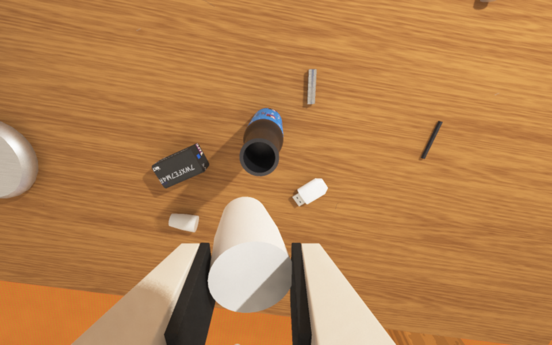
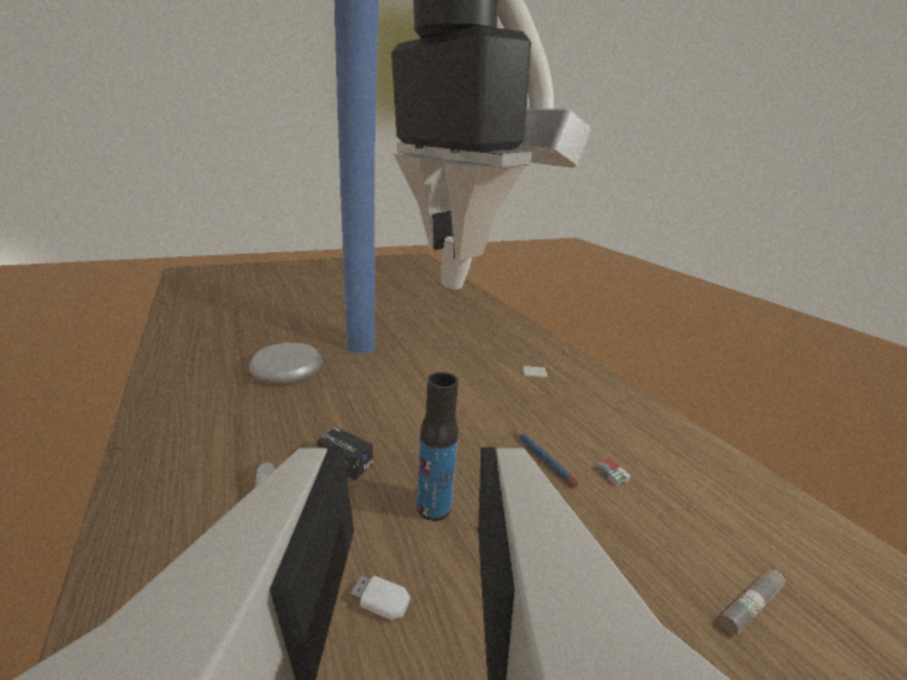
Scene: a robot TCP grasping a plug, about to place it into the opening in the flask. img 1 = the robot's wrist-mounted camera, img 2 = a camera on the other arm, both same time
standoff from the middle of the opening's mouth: 74 mm
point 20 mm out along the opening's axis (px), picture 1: [256, 168]
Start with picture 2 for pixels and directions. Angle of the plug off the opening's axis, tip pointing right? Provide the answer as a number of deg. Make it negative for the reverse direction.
-7
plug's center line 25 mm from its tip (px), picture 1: [250, 266]
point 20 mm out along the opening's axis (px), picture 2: [444, 355]
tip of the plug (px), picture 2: [451, 283]
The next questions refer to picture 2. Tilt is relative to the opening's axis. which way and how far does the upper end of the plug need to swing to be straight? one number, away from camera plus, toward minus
+7°
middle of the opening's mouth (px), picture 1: [259, 157]
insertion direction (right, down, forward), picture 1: [0.00, -0.34, 0.94]
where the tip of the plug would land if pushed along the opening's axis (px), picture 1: [259, 155]
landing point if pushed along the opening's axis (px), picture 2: [444, 379]
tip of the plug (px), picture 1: [244, 217]
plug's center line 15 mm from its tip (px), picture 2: [455, 263]
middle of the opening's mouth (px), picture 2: [443, 379]
